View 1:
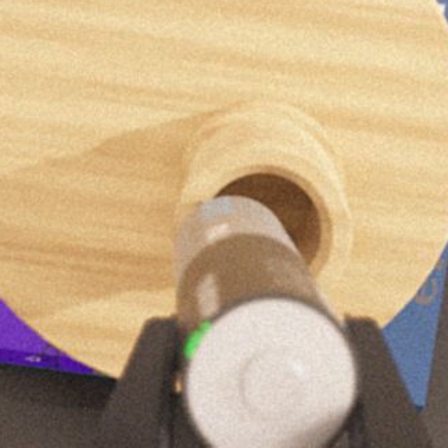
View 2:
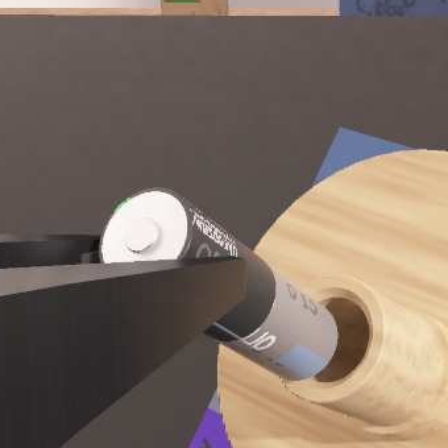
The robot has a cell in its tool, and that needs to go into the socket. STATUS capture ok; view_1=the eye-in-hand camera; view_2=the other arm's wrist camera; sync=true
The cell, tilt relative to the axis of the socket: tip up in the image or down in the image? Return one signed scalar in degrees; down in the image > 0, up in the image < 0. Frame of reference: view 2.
5
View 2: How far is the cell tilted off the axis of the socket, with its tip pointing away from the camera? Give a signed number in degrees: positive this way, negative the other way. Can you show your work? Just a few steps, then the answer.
Tip at (300, 341)
50 mm back along its center line: (198, 273)
If it were straight, that would be at (175, 283)
The difference has a component of 15.1 px toward the camera
At about 3.54 px/mm, that's 15.1 / 3.54 = 4.3 mm
Its back end leans asin(4.3 / 50) = 5° that way, so its tip points away from the camera
Answer: 5
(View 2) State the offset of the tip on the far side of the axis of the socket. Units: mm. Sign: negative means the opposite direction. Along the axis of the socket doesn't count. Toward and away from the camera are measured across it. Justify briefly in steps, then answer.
View 2: tip at (300, 341), socket at (326, 337)
View 1: tip at (230, 252), socket at (261, 234)
Let g be the gap along the axis, d the offset away from view 2's camera, and s the offset downward in view 2
s ≈ 3.7 mm
In view 2 it looks 5.6 mm out along the axis: 0.56 g + 0.83 d - 0.01 s = 5.6
In view 1 it looks -5.8 mm across the axis (right is positive): -0.99 d - 0.16 s = -5.8
Solving: g = 2.3 mm, d = 5.3 mm
Answer: 5.3
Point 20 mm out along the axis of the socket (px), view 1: (262, 265)
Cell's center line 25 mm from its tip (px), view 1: (241, 286)
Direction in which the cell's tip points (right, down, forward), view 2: [0.35, 0.34, 0.87]
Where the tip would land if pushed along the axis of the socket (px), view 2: (305, 343)
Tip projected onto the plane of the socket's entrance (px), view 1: (230, 249)
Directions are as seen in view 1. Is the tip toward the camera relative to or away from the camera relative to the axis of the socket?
Away
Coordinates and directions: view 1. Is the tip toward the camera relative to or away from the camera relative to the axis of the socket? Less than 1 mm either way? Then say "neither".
Away
